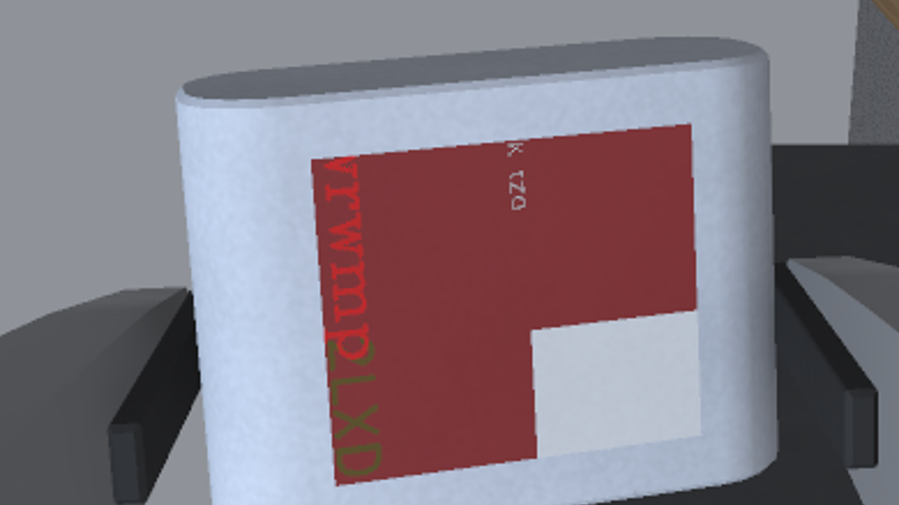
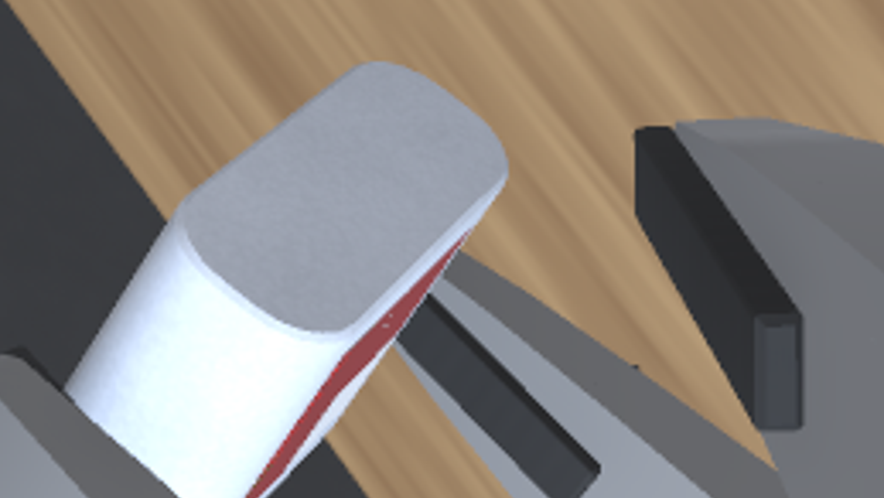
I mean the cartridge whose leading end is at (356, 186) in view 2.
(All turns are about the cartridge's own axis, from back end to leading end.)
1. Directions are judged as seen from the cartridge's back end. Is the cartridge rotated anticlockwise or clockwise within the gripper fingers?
clockwise
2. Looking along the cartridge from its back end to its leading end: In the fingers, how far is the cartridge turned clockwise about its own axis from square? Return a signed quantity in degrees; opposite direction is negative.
12
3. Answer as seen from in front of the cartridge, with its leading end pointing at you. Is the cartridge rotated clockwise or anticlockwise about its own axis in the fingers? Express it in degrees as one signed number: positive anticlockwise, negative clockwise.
12
